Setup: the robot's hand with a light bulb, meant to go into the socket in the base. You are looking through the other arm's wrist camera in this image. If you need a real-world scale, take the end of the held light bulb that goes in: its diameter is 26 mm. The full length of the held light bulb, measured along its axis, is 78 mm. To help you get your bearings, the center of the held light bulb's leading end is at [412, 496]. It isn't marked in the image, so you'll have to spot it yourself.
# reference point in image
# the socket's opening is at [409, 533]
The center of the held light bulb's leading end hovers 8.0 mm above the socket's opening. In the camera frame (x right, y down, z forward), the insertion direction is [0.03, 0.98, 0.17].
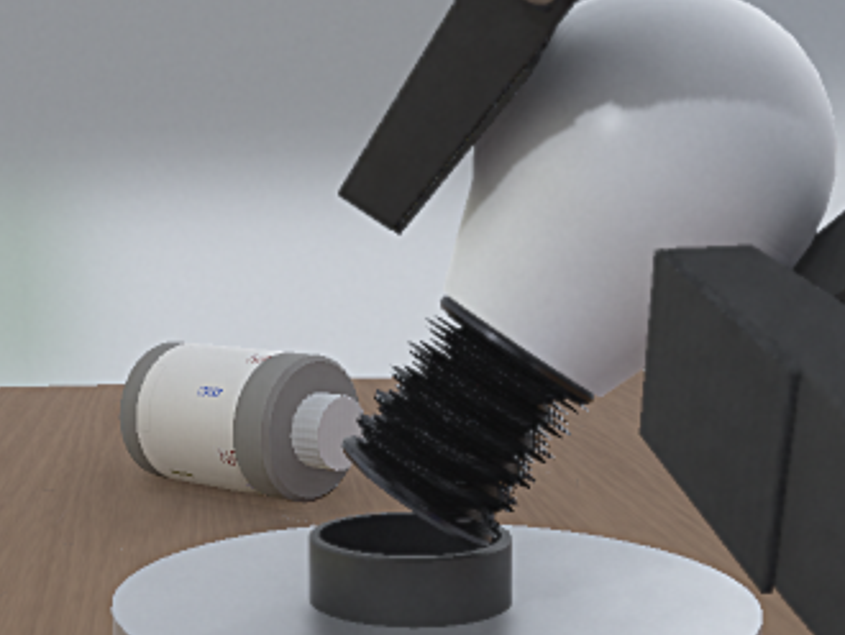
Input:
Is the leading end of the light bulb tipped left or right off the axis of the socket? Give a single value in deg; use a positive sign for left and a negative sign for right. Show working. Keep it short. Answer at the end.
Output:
Leading end at [412, 496]
50 mm back along its center line: [625, 195]
If it were straight, that would be at [411, 133]
The difference has a component of 215.6 px right
At about 7.58 px/mm, that's 215.6 / 7.58 = 28.4 mm
Its back end leans asin(28.4 / 50) = 35° that way, so its leading end points left
Answer: +35
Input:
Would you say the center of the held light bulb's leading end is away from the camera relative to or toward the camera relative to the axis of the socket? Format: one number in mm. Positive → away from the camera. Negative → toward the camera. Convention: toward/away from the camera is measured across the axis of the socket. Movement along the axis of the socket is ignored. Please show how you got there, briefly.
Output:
Leading end at [412, 496], socket at [409, 533]
Gap along the axis ≈ 8.0 mm
Pushed straight in, it lands at [412, 551]
Its miss has a component of 17.7 px toward the camera
Scale that way ≈ 1.66 px/mm
Offset = 17.7 / 1.66 = 10.7 mm
Answer: -10.7
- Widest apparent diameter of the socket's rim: 183 px
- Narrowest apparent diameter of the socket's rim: 43 px
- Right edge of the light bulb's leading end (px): [482, 543]
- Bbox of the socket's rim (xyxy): [318, 513, 501, 556]
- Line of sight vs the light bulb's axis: 82°
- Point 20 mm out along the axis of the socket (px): [409, 400]
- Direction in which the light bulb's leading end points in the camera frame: [-0.55, 0.82, 0.19]
